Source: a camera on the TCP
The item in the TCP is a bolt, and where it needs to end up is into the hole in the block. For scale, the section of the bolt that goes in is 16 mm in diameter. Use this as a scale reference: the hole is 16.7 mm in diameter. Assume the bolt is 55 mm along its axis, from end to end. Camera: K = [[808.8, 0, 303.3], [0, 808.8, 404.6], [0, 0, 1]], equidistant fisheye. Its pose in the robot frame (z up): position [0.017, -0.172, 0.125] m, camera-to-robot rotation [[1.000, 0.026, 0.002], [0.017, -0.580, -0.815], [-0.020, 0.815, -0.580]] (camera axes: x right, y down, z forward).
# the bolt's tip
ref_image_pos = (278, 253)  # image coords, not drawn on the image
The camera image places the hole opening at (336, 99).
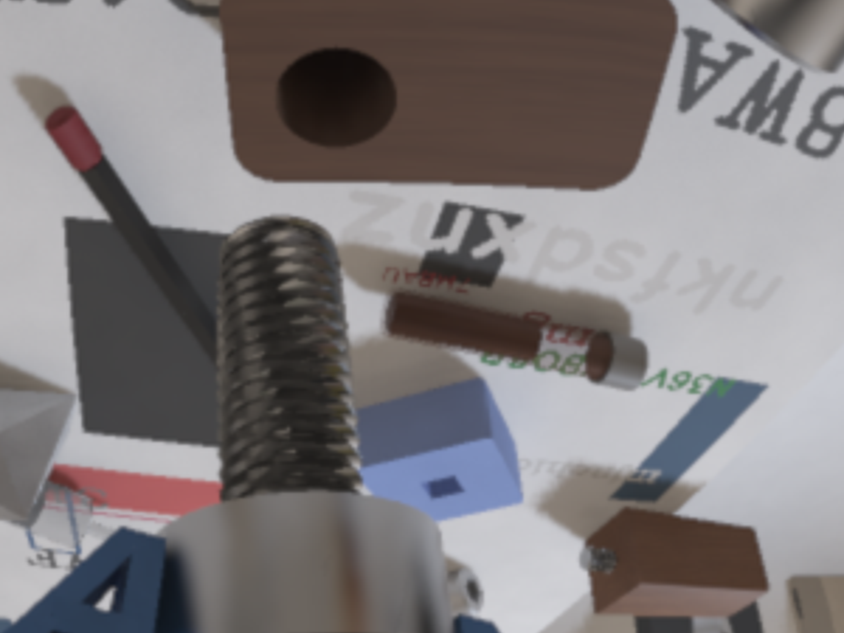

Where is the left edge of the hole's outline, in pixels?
(274, 97)

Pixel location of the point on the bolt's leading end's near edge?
(278, 215)

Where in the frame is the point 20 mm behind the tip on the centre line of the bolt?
(285, 383)

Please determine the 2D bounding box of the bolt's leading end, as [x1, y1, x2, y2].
[222, 215, 333, 288]

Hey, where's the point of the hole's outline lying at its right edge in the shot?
(396, 102)

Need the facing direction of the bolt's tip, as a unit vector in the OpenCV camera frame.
[-0.06, -0.86, 0.51]

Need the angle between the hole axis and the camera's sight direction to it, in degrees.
33

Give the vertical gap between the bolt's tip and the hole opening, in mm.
18

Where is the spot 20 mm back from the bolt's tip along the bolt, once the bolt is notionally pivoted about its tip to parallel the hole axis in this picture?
(271, 375)

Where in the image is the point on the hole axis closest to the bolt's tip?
(337, 182)

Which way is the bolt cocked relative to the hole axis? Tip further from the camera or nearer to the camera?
nearer

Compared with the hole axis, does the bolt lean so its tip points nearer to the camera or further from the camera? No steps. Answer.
nearer

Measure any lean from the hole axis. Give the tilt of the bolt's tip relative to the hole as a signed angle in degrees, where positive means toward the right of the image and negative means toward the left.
-5°

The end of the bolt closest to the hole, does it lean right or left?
It leans left.

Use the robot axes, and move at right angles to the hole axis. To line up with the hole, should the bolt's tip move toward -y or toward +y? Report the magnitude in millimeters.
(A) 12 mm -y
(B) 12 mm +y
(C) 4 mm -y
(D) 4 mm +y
B

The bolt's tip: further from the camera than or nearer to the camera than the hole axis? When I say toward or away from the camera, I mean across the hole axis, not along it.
further

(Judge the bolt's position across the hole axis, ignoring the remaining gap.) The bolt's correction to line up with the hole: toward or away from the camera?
Toward

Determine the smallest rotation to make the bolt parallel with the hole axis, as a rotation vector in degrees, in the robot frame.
[-4, -5, 0]
